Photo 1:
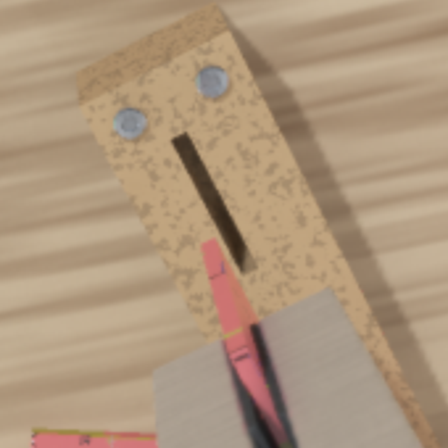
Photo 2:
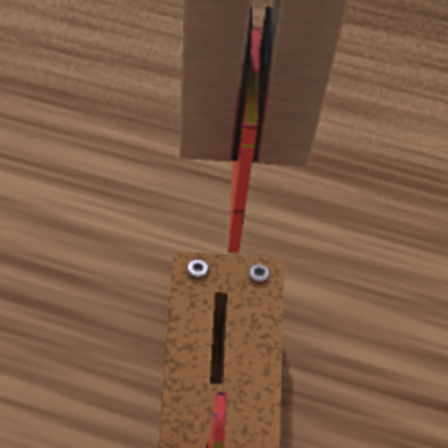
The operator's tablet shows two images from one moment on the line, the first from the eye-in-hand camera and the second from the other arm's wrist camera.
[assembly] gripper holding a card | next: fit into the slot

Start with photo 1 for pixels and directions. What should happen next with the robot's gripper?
It's lined up and straight, so guide it straight in.
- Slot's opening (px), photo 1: x=215, y=205
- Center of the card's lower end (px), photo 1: x=249, y=319
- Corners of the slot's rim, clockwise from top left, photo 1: x=170, y=139, x=187, y=131, x=259, y=268, x=242, y=276
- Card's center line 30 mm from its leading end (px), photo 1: x=284, y=434
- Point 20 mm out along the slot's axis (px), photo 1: x=231, y=255
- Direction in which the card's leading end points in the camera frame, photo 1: [0.00, -0.30, 0.95]
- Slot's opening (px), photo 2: x=218, y=337
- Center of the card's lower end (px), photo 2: x=235, y=205
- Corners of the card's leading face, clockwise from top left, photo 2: x=232, y=158, x=243, y=159, x=238, y=254, x=227, y=253
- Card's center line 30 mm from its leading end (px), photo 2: x=252, y=83
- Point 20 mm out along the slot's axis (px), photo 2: x=227, y=276
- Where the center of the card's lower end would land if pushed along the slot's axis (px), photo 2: x=217, y=338
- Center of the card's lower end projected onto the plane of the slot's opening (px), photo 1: x=213, y=207
